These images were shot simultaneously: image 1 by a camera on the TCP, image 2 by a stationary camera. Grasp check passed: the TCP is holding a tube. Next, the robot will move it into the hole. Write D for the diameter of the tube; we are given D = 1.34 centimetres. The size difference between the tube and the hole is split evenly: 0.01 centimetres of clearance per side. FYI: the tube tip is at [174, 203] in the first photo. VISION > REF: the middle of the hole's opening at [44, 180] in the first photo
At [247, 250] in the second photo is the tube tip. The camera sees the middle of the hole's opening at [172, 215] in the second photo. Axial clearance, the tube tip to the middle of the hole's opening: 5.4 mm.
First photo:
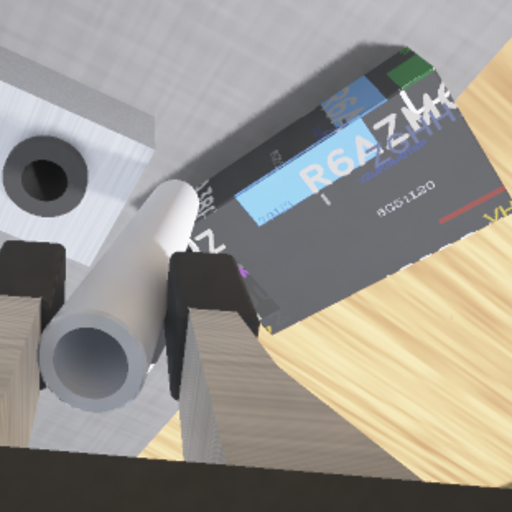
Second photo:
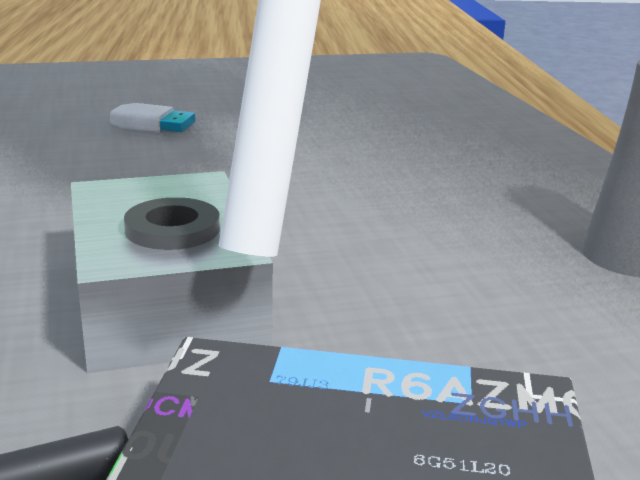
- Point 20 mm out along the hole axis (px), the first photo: [33, 217]
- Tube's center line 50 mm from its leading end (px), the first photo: [149, 251]
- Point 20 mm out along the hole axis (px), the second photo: [168, 142]
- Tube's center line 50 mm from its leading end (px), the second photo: [285, 27]
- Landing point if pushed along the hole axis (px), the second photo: [248, 271]
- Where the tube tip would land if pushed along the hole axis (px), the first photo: [173, 193]

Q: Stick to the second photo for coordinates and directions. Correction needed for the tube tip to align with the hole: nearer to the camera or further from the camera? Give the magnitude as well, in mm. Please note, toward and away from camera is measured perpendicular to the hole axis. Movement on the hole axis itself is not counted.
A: Further, 32.7 mm

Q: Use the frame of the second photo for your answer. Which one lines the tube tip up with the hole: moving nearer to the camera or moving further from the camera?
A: Further

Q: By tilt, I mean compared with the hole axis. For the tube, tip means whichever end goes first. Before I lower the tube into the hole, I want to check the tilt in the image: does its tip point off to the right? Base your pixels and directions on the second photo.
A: No

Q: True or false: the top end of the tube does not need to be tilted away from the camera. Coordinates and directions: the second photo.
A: True

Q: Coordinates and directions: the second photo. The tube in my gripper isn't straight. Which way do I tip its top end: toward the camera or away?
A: Toward the camera.
